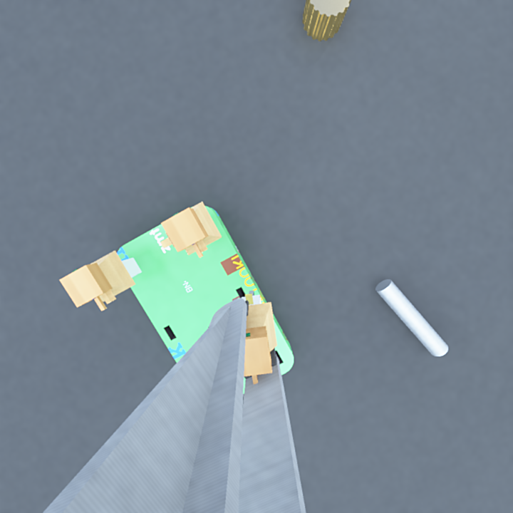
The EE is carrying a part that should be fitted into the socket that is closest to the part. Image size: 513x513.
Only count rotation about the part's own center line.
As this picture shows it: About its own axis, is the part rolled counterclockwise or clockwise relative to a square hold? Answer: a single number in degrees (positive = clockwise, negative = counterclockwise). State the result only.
20

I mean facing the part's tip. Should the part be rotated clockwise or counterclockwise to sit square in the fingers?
Clockwise

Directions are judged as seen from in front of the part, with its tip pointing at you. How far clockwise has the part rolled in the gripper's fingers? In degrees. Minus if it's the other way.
-20

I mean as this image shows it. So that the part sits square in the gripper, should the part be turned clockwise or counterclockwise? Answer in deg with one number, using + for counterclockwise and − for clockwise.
20
